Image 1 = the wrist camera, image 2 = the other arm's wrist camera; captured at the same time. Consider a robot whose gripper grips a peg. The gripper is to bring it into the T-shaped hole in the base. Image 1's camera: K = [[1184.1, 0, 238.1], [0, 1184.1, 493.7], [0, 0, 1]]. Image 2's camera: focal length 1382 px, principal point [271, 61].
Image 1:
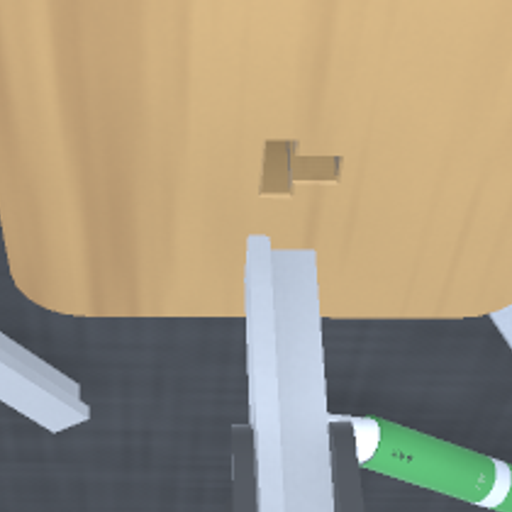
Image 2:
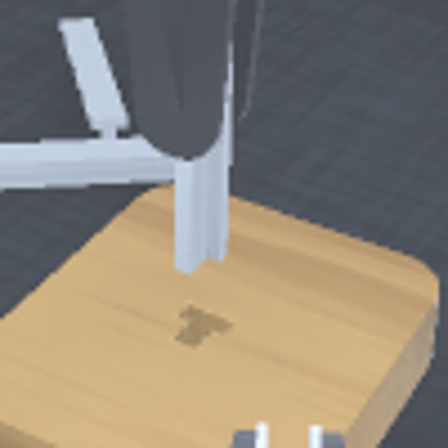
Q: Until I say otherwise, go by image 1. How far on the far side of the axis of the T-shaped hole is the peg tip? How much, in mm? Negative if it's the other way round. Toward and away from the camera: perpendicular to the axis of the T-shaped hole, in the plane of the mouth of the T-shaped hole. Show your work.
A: Image 1: leading end at [279, 258], T-shaped hole at [301, 170]
Image 2: leading end at [194, 259], T-shaped hole at [197, 326]
Let g be the gap along the axis, d the offset away from image 1's camera, and s the offset to the right in image 1
s ≈ -3.1 mm
In image 1 it looks 9.4 mm out along the axis: 0.73 g + 0.68 d + 0.01 s = 9.4
In image 2 it looks -0.7 mm across the axis (right is positive): -0.93 d - 0.38 s = -0.7
Solving: g = 11.0 mm, d = 2.0 mm
=> 2.0
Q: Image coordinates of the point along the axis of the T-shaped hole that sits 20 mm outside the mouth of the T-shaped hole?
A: [311, 309]
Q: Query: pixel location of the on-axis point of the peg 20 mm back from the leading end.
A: [288, 407]
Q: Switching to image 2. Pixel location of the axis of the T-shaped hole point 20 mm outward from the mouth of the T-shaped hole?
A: [199, 227]
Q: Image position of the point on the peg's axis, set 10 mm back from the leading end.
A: [195, 208]
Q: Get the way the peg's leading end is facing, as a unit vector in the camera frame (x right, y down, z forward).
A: [-0.04, 0.88, 0.48]
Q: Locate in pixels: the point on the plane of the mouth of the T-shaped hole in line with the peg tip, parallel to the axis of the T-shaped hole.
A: [193, 312]
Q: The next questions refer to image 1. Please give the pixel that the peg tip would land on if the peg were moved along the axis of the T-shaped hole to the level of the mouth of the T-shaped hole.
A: [275, 184]
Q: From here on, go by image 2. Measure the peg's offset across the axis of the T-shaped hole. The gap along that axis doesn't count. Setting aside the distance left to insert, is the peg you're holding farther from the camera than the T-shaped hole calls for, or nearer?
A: Farther
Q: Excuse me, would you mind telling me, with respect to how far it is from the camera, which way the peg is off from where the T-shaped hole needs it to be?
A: Too far from the camera
